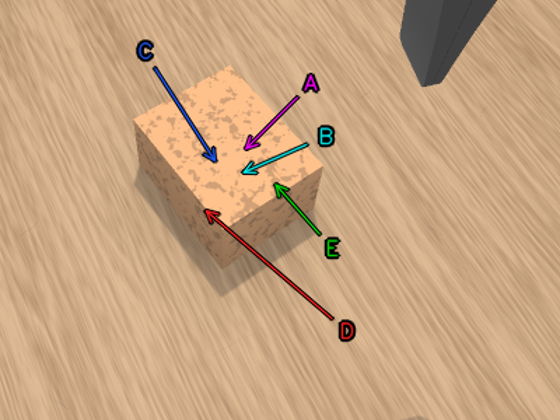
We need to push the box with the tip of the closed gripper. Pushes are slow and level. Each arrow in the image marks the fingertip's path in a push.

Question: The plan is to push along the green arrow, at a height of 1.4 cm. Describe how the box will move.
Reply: It slides, and turns counterclockwise by about 10° (seen from above).
